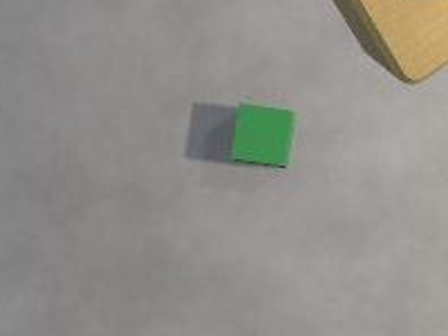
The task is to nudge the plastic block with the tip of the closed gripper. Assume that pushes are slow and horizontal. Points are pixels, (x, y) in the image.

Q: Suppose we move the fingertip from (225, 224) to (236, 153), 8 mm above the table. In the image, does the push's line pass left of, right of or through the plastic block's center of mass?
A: Left of it

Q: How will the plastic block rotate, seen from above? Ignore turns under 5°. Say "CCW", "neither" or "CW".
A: CW
